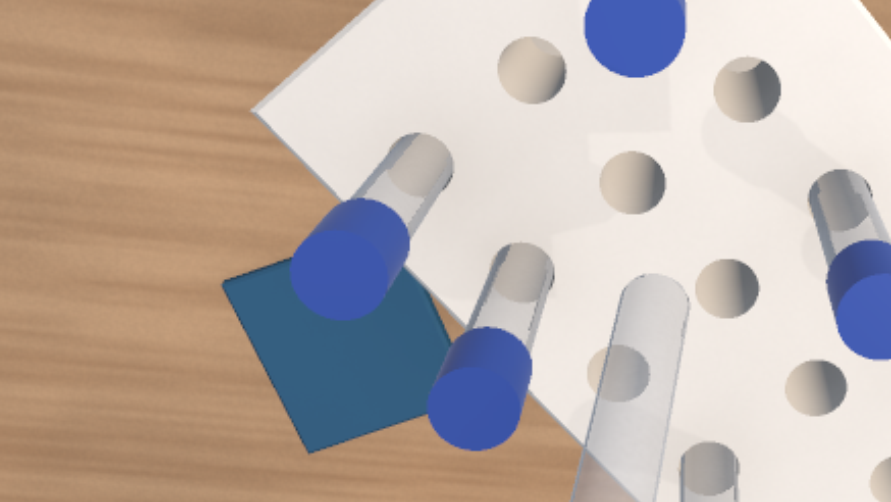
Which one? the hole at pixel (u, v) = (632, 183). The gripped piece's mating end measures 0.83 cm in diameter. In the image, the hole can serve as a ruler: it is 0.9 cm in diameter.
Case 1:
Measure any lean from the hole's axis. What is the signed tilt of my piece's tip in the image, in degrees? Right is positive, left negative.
4°
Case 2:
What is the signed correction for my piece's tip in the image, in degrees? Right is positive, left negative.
-4°
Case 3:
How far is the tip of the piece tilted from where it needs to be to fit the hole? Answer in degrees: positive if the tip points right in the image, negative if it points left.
+4°
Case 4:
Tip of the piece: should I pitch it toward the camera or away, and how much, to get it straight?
Away, 19°
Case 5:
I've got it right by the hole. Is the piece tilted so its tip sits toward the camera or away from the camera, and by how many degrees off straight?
Tip toward the camera, 19°
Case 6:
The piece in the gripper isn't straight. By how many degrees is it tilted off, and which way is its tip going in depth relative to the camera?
19°, tip toward the camera
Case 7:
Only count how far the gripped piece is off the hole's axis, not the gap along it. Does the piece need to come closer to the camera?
Yes.
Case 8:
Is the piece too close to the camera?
No.
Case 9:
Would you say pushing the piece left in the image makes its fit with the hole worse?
No
